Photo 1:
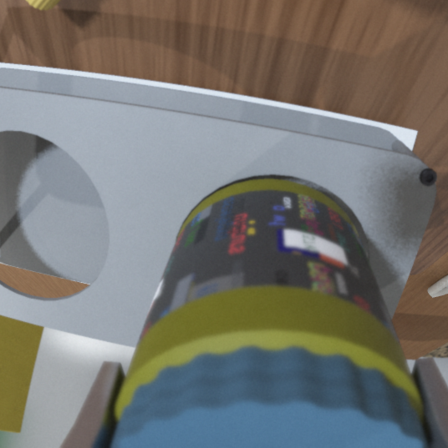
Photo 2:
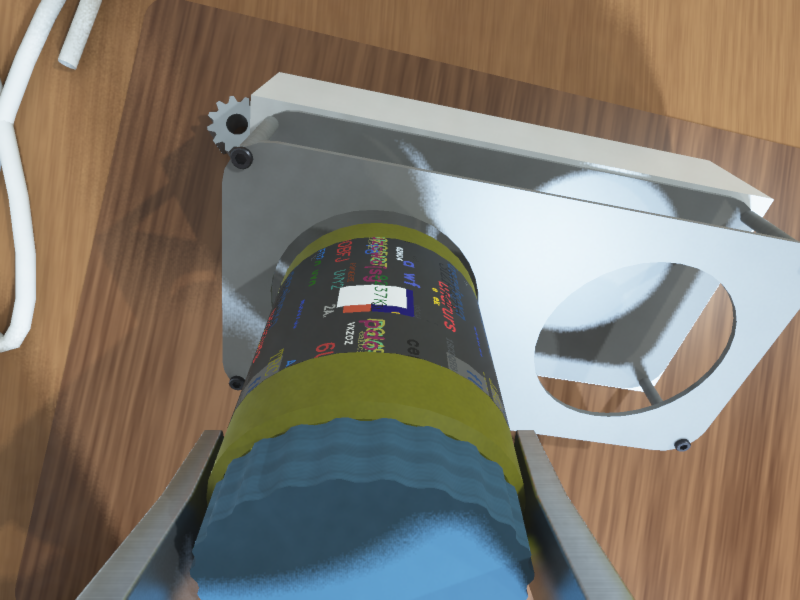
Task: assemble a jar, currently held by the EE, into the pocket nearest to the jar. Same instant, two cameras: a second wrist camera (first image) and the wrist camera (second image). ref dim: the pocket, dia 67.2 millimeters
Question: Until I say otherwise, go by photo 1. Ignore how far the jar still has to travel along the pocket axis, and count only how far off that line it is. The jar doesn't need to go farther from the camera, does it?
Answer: Yes, it does.
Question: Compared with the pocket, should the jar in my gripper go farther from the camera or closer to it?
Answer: It should go farther from the camera.
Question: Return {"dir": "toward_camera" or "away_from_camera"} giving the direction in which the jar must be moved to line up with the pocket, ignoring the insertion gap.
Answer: {"dir": "away_from_camera"}
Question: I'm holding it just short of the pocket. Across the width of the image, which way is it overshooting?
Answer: To the left.
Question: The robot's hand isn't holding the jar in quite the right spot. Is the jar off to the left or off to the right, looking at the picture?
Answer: It's off to the left.
